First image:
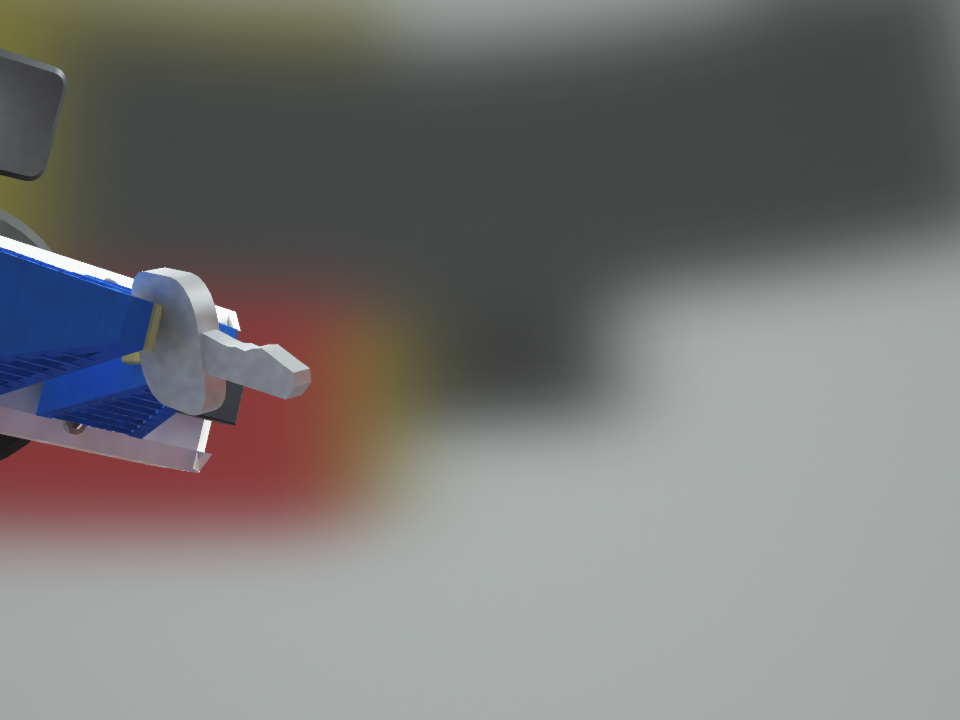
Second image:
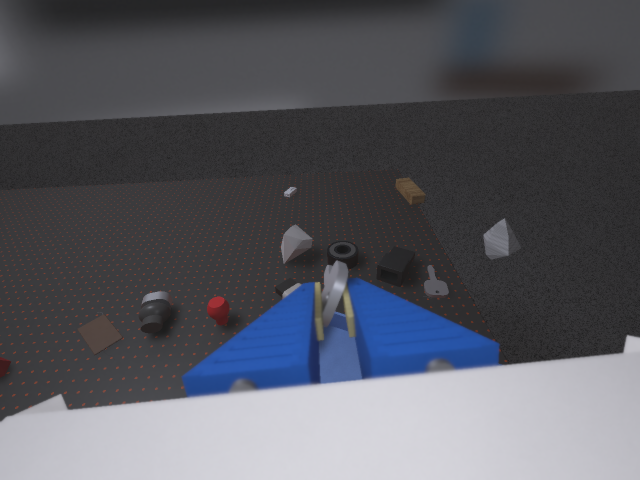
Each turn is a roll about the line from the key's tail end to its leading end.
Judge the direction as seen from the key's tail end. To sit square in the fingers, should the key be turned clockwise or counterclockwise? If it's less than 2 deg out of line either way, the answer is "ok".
Counterclockwise
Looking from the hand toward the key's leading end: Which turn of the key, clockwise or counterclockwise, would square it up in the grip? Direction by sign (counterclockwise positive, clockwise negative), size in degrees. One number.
27
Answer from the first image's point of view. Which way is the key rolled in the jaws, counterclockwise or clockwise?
Counterclockwise
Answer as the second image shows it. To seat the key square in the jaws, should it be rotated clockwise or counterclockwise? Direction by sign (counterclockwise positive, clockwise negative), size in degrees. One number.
27
